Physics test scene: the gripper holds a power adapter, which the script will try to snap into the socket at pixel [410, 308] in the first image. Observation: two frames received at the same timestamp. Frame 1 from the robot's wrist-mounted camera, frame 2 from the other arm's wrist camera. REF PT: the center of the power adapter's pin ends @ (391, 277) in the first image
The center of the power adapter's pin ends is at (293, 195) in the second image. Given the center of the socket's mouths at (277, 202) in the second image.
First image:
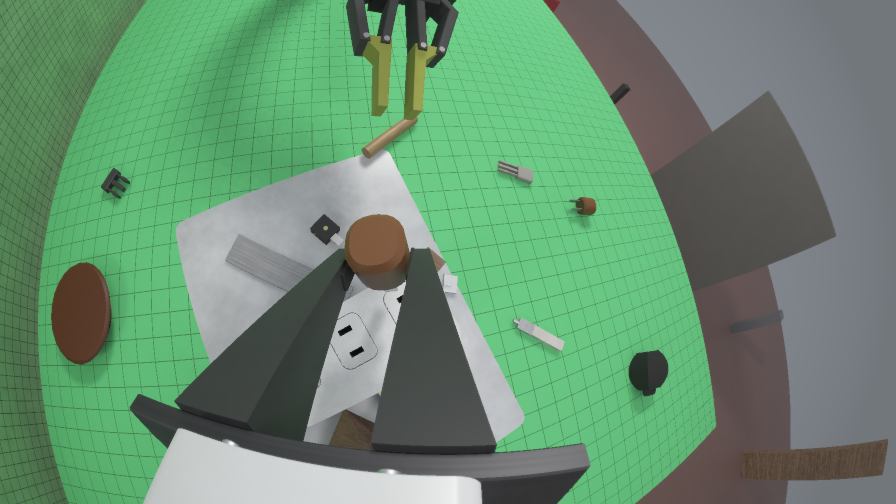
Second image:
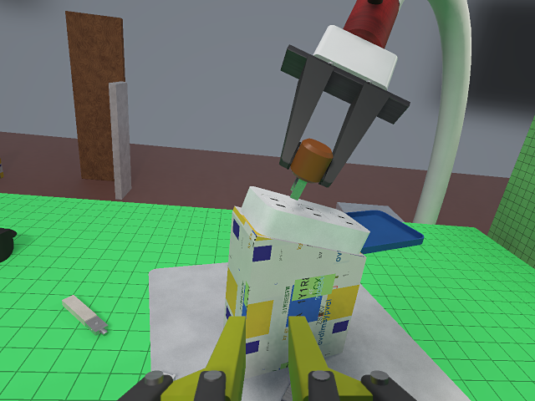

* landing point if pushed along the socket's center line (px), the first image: (394, 280)
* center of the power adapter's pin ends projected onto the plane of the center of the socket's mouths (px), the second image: (286, 211)
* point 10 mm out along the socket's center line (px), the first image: (409, 307)
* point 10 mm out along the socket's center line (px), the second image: (282, 191)
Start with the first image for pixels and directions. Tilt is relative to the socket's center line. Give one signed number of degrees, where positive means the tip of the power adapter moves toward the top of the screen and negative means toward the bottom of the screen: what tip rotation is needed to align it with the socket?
13
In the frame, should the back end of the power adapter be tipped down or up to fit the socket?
down
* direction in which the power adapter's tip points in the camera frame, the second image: [-0.39, 0.81, 0.45]
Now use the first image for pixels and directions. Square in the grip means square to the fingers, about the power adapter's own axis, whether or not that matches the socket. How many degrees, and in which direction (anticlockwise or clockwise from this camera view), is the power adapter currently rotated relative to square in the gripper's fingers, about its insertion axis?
6°, anticlockwise
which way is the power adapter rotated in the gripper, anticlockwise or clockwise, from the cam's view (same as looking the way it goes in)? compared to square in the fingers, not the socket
anticlockwise
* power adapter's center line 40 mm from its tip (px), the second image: (318, 147)
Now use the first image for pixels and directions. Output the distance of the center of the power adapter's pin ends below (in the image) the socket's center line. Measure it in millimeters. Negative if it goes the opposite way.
-14.2
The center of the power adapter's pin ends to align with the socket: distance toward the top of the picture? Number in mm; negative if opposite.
-14.2
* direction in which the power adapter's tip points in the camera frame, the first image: [0.00, 0.40, 0.92]
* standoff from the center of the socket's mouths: 13.3 mm
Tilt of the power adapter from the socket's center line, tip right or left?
right
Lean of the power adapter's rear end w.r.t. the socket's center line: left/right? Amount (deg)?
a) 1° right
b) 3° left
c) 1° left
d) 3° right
b
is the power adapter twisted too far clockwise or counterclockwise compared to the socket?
clockwise
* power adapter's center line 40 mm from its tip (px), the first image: (374, 242)
